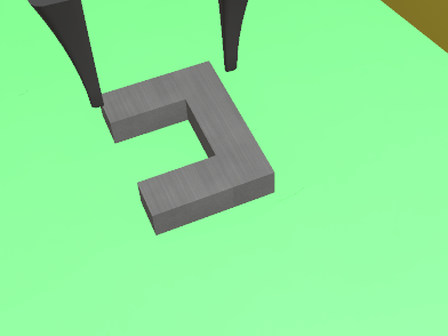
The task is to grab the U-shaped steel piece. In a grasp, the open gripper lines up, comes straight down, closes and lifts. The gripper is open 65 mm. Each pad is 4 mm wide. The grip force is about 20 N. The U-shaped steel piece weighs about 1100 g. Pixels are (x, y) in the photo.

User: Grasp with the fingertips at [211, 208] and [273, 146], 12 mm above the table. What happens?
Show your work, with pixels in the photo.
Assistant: Way in: clear.
The fingers overlap it by 9 mm from their tips.
They meet a corner or a slope.
That's too steep for friction to hold.
Answer: It slips out as the fingers close.
